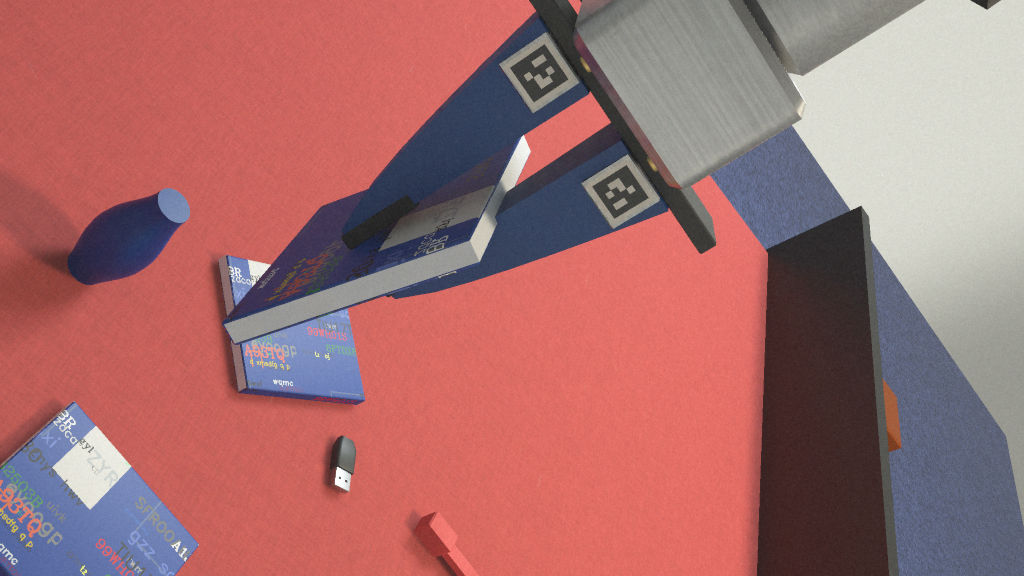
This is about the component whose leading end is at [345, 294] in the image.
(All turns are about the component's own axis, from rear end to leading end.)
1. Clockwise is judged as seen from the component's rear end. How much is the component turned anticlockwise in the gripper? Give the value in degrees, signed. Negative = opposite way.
12

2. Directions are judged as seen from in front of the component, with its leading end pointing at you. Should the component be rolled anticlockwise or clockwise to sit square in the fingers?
Anticlockwise
